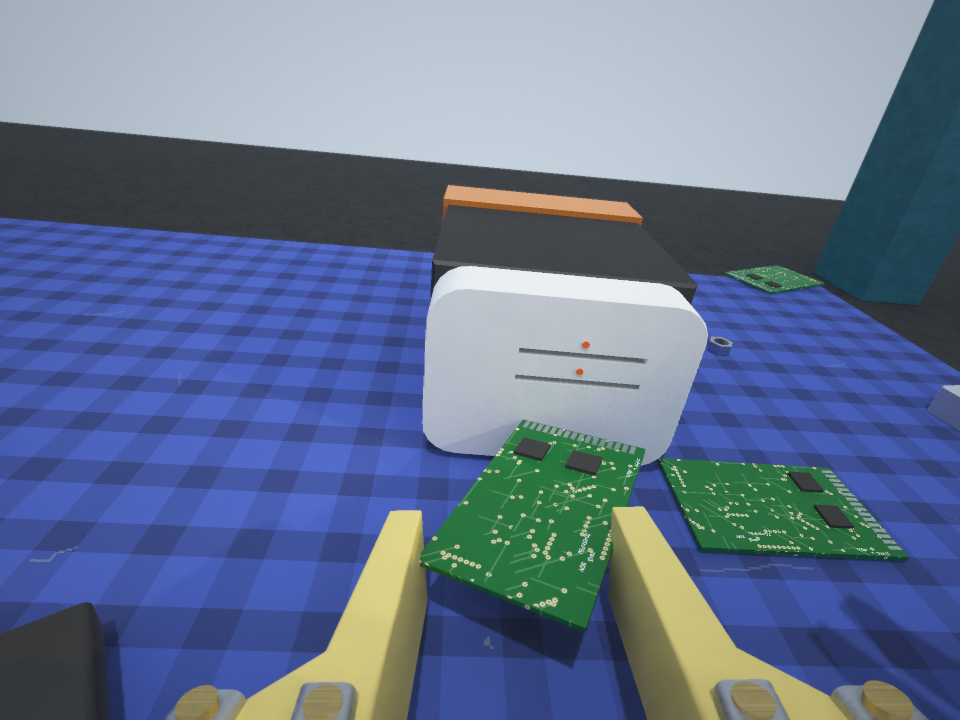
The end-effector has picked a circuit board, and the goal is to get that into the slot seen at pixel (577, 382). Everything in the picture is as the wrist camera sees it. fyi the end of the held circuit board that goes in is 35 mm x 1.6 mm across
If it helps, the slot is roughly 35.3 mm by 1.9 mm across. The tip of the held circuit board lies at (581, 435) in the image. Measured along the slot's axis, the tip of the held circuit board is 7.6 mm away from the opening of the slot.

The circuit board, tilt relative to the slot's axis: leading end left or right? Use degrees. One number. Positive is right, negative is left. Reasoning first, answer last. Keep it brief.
Leading end at (581, 435)
50 mm back along its center line: (511, 563)
If it were straight, that would be at (622, 596)
The difference has a component of 98.9 px left
At about 5.05 px/mm, that's 98.9 / 5.05 = 19.6 mm
Its tail end leans asin(19.6 / 50) = 23° that way, so its leading end points right
=> +23

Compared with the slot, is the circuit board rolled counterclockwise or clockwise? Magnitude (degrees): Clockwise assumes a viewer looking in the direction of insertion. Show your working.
Across its leading end, its midline runs from (523, 421) to (645, 450)
Matched to the slot, that would run from (523, 414) to (643, 457)
So it's rolled about 7° counterclockwise
=> Counterclockwise, 7 degrees

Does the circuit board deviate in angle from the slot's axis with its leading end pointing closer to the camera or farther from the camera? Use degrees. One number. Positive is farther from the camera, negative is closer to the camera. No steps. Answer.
+12

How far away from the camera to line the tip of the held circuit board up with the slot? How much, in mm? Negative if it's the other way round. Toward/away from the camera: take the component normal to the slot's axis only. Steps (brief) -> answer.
Leading end at (581, 435), slot at (577, 382)
Gap along the axis ≈ 7.6 mm
Pushed straight in, it lands at (576, 419)
Its miss has a component of 35.2 px farther from the camera
Scale that way ≈ 2.84 px/mm
Offset = 35.2 / 2.84 = 12.4 mm
=> -12.4

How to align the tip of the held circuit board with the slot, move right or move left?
Right

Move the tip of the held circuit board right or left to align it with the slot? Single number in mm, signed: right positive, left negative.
+2.8

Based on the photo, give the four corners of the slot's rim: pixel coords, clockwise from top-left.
(515, 374), (639, 385), (638, 390), (514, 380)

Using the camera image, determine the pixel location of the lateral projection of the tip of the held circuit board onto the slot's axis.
(581, 398)
